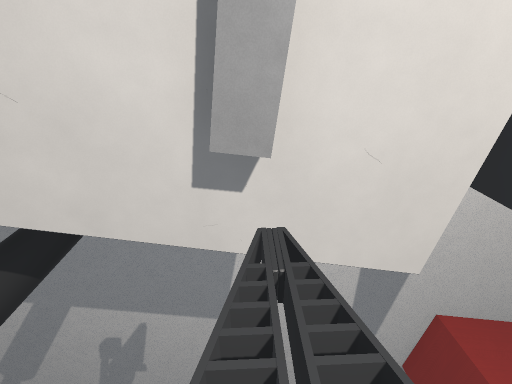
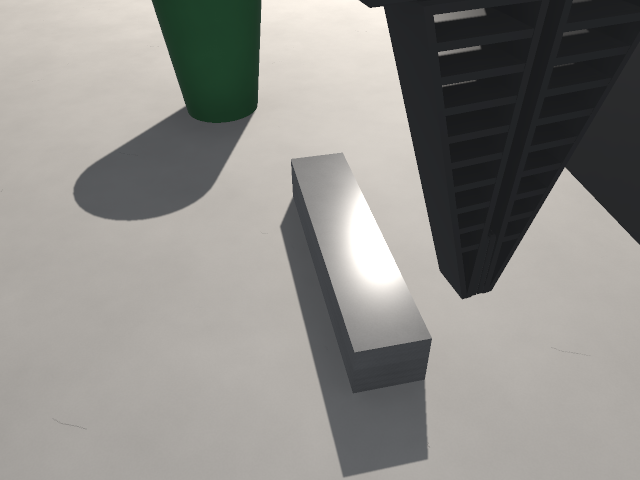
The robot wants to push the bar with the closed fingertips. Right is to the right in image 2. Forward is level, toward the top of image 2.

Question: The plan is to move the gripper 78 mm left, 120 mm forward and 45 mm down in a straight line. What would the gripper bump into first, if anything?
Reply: Nothing
